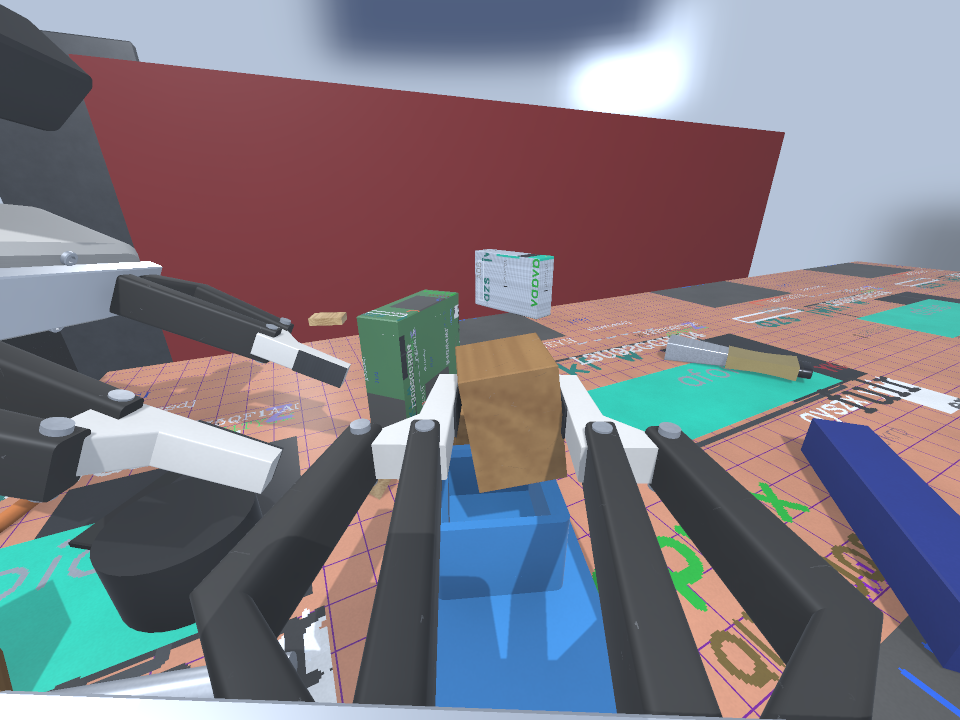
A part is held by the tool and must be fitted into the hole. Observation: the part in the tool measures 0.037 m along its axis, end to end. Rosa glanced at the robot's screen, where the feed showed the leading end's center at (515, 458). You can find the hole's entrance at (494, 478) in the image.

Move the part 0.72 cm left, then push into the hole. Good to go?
Not yet. Tilt the part's back end 8 degrees right, pivoting on its leading end. Then make that move, and push it straight in.
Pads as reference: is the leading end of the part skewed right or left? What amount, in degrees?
Right, 8 degrees
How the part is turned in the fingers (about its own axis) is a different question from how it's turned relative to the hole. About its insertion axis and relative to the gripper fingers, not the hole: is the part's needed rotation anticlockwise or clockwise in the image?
clockwise
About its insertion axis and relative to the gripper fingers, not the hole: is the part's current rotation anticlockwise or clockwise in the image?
anticlockwise
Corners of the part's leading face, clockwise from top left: (473, 441), (545, 428), (567, 478), (479, 494)
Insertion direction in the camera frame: [0.01, 0.92, 0.38]
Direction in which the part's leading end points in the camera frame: [0.15, 0.91, 0.40]
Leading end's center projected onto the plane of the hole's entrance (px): (515, 482)
